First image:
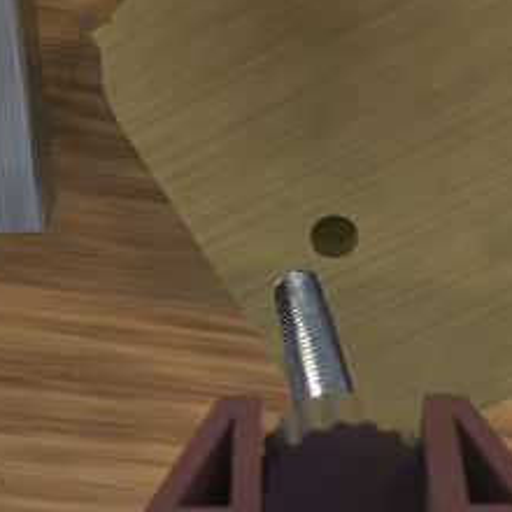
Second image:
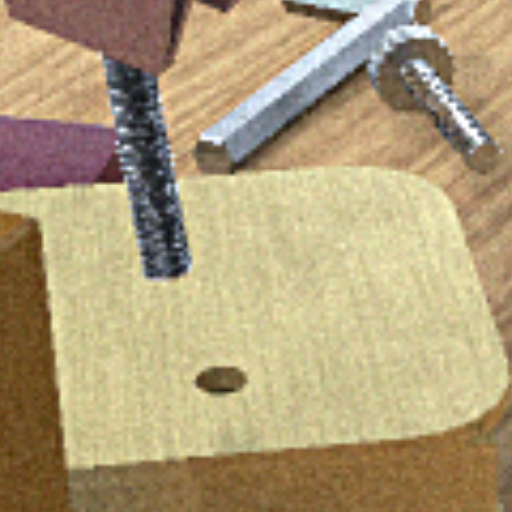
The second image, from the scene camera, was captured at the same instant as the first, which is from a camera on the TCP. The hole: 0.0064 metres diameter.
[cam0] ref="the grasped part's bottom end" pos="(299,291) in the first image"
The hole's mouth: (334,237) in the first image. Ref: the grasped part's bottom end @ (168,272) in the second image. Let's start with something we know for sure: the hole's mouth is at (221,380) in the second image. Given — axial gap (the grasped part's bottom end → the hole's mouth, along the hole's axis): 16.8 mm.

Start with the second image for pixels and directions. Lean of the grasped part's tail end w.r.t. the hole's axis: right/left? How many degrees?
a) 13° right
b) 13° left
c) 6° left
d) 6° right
c
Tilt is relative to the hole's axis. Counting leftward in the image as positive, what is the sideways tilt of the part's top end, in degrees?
6°
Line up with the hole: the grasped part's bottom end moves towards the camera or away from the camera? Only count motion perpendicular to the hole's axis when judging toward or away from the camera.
away
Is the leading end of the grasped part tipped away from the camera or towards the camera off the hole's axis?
towards
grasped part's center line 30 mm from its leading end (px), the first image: (333,442)
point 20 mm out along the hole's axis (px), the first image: (343,334)
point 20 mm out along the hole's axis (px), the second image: (212,232)
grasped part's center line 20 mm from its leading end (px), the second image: (136,106)
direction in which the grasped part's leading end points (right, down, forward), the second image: [0.14, 0.89, 0.43]
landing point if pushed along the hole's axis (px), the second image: (177,396)
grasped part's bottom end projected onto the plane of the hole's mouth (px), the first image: (296,213)
